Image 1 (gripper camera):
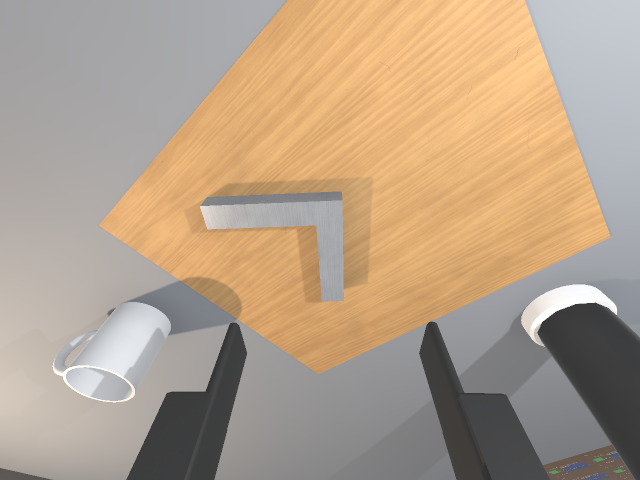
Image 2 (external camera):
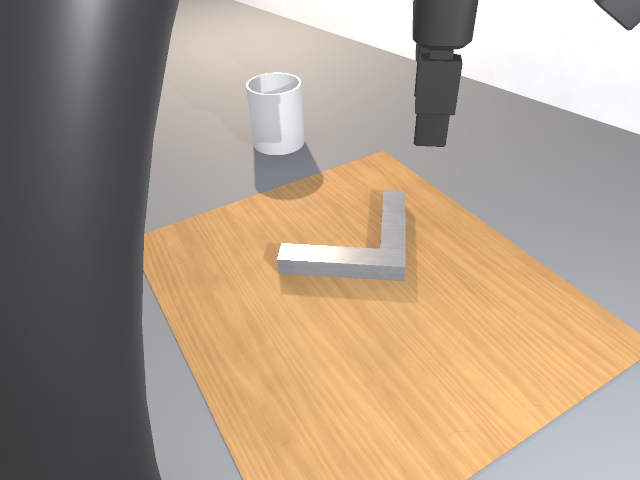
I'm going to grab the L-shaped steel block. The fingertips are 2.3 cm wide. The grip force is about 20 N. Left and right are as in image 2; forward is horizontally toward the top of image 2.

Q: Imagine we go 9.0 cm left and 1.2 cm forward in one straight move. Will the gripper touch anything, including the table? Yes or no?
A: No
